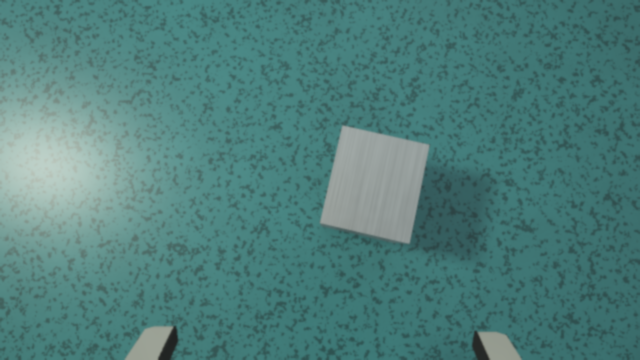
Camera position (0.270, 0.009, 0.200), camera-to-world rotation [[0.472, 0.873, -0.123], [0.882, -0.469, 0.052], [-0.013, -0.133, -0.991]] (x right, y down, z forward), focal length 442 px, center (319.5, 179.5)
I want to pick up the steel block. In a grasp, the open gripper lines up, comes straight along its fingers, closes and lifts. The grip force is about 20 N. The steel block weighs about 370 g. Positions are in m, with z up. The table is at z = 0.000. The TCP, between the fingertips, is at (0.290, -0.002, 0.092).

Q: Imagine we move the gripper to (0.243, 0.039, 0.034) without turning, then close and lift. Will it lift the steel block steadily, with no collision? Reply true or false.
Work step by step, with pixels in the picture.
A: Open fingertips: (271, 139) and (452, 141)
Their height above the table: 0.034 m
Way in: clear.
The fingers overlap it by 0.007 m from their tips.
Width at the pads: 0.033 m
Once gripped, the pads press on it head-on.
Weight: about 370 g
Center of mass: (370, 189)
The pads can hold that.
Answer: true

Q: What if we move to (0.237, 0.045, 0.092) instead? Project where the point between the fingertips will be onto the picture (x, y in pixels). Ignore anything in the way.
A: (388, 57)
